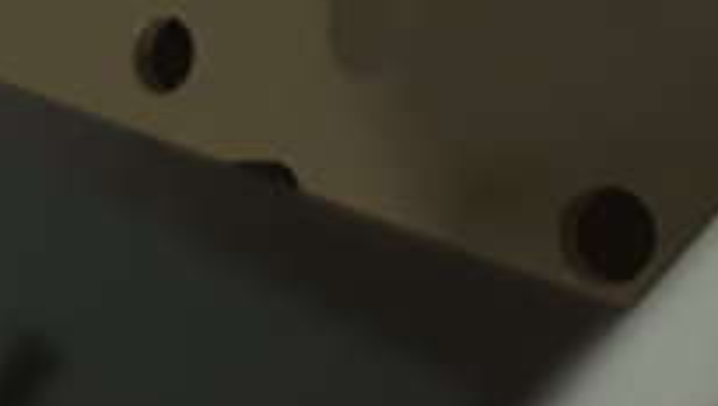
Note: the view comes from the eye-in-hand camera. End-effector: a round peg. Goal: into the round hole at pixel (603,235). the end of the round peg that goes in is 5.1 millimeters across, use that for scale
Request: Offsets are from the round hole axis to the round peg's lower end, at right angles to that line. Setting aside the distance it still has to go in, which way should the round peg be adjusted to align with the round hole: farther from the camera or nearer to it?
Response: Nearer
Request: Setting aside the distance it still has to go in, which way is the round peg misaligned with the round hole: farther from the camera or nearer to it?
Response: Farther
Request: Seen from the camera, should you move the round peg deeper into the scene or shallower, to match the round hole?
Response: Shallower
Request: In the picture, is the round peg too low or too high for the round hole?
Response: It's too high in the picture.
